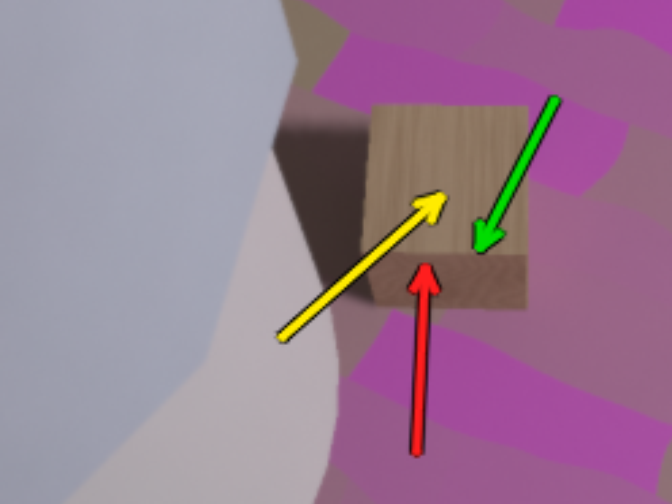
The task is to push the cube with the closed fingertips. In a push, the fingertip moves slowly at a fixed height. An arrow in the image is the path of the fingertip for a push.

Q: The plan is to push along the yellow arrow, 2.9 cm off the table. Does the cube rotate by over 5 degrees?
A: No
